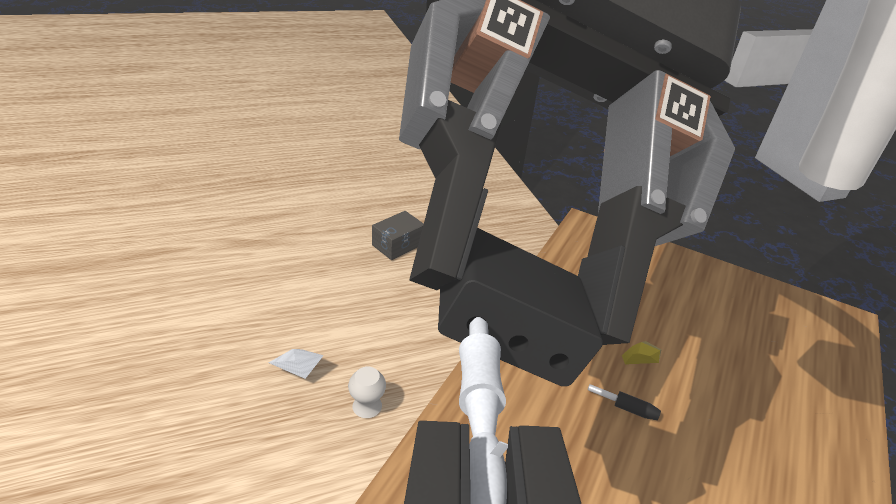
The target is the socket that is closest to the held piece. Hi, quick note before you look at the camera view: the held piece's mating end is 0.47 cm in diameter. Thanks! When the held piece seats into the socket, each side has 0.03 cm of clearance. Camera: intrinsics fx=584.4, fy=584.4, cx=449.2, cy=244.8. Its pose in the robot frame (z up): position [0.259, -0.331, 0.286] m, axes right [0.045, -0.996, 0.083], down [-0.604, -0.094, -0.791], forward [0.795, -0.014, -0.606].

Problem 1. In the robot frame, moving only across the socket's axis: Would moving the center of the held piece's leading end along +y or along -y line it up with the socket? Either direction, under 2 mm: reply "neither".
neither
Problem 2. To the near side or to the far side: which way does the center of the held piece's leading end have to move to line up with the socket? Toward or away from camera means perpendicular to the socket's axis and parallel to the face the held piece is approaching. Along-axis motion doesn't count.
Far side
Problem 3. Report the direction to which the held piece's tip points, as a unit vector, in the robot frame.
[0.99, 0.02, -0.17]
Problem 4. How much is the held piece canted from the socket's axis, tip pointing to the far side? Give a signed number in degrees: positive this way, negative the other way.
0
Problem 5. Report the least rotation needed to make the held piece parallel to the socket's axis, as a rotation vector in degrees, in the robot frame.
[0, 0, 0]
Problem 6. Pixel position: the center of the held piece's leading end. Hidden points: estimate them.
[478, 320]
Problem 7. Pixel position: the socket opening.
[476, 324]
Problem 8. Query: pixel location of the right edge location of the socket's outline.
[487, 324]
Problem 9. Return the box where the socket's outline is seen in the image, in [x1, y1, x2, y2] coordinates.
[466, 316, 486, 333]
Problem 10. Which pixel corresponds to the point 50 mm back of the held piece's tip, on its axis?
[486, 480]
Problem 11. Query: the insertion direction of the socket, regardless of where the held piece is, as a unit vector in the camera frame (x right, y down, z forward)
[0.02, -0.46, 0.89]
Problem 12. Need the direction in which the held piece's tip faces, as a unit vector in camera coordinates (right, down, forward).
[0.02, -0.46, 0.89]
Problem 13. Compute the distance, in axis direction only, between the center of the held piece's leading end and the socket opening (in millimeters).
2 mm
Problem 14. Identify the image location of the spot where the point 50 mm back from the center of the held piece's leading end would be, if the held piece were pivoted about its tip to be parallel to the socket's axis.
[485, 479]
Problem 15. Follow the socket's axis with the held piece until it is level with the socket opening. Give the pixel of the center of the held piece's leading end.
[478, 316]
